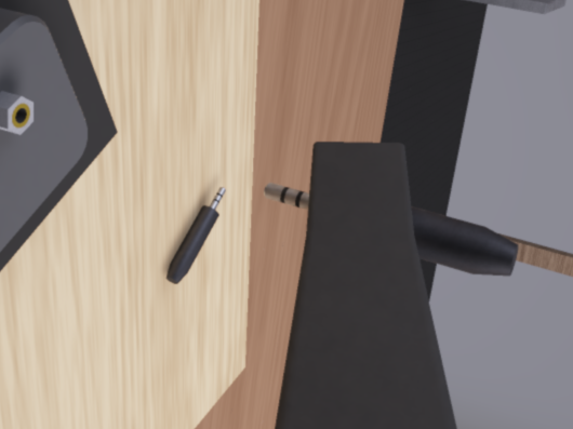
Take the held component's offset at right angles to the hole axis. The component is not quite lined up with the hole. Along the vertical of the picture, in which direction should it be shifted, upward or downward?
Upward

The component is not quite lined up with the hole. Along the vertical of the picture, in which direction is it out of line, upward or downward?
Downward

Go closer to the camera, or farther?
Closer.
